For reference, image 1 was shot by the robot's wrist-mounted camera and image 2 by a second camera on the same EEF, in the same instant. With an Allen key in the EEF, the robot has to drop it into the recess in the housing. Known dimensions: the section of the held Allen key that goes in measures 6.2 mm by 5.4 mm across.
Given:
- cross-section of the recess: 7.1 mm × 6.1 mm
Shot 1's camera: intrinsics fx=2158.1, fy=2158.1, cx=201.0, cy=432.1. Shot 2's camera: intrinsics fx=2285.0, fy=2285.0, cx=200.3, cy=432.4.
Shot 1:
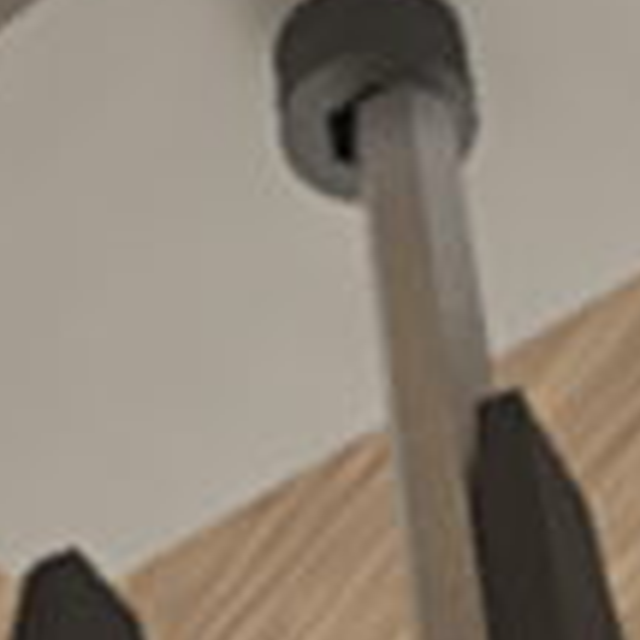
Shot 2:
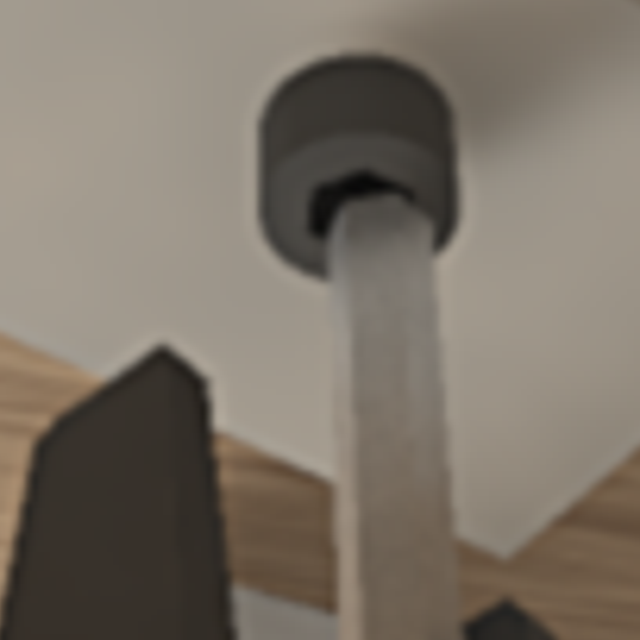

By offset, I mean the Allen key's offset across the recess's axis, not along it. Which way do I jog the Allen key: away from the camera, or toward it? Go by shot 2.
toward

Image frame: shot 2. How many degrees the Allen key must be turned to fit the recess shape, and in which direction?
13° counterclockwise

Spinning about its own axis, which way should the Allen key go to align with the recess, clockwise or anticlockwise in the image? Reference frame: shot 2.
It should go anticlockwise.

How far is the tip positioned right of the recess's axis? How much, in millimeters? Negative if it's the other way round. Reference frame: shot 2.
1

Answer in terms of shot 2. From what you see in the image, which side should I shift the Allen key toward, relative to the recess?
The left

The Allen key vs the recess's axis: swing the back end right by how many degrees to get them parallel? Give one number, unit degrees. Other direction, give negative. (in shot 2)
0
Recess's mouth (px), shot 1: (378, 130)
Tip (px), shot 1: (402, 119)
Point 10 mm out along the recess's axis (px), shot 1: (392, 243)
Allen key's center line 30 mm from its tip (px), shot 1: (453, 500)
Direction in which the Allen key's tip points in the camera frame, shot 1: [-0.02, -0.74, 0.68]
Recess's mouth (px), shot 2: (359, 212)
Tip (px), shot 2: (379, 227)
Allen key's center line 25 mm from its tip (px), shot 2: (396, 554)
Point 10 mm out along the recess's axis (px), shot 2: (364, 332)
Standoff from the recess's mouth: 0 mm
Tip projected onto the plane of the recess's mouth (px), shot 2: (379, 225)
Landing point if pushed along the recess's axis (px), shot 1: (401, 117)
